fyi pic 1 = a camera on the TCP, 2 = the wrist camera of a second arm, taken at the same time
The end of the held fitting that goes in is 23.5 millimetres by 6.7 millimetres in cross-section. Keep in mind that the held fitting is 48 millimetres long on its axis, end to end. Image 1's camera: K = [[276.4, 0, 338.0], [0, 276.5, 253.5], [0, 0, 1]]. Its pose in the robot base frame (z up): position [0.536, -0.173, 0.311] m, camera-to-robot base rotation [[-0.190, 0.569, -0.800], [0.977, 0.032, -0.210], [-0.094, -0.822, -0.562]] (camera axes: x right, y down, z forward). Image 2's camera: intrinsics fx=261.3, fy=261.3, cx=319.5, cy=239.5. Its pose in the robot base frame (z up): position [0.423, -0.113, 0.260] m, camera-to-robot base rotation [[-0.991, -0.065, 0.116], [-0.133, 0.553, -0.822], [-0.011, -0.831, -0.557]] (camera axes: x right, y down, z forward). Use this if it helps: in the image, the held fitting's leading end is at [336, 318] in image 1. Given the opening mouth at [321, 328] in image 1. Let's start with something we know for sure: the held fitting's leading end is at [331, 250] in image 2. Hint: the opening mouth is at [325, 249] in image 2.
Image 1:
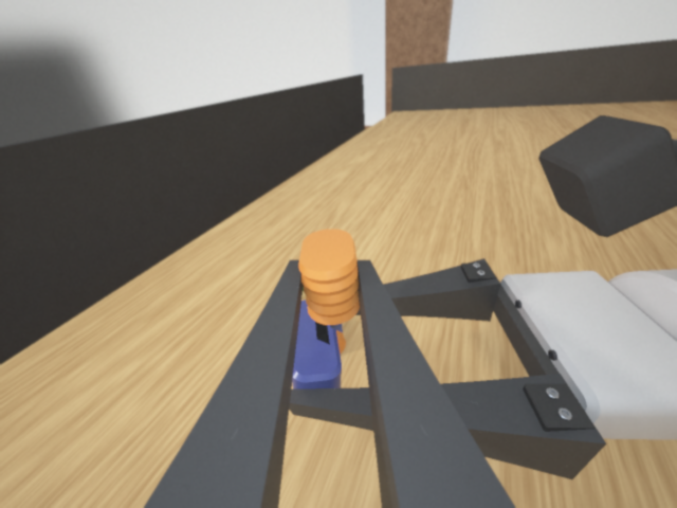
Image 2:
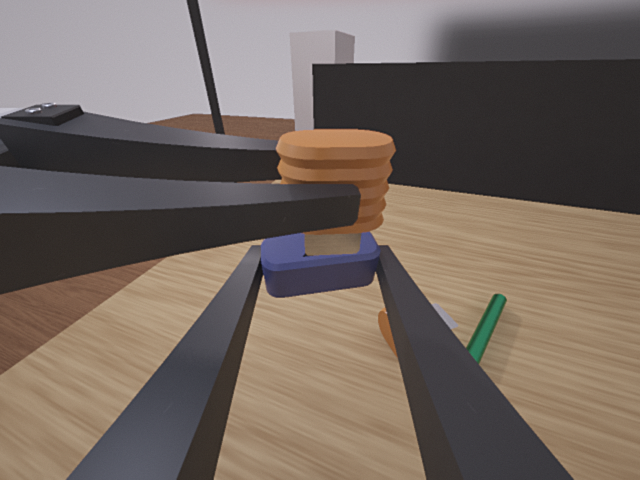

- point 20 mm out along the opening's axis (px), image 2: [327, 215]
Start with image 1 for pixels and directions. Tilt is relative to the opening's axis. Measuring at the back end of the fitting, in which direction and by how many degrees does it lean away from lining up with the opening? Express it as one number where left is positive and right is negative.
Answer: +6°
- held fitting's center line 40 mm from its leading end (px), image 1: [328, 261]
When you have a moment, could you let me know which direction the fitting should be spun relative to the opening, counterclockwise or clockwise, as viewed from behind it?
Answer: Counterclockwise
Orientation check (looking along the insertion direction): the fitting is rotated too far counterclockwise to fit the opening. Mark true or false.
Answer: False
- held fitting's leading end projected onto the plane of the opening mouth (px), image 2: [330, 261]
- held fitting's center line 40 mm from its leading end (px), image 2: [335, 160]
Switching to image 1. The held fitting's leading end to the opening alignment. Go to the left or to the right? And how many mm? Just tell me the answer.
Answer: left, 8 mm
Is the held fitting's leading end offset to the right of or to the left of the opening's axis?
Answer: right
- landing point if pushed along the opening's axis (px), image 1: [336, 326]
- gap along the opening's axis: 7 mm
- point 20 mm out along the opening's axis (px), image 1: [321, 302]
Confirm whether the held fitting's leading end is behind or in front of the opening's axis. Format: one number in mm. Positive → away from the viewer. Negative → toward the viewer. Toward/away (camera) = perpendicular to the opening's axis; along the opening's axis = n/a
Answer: 1
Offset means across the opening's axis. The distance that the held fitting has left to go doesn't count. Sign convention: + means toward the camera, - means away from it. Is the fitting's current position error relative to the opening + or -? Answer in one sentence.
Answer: The error is -.
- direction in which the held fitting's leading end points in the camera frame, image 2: [-0.01, 0.83, 0.56]
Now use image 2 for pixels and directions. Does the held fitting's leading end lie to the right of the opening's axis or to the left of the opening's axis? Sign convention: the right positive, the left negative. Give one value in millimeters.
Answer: 3
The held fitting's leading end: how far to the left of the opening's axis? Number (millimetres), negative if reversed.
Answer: -3
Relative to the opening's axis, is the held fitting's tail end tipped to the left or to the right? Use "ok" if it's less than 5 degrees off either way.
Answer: ok
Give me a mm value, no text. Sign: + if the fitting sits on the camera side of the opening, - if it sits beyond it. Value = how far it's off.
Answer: 8
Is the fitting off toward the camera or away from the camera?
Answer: toward the camera
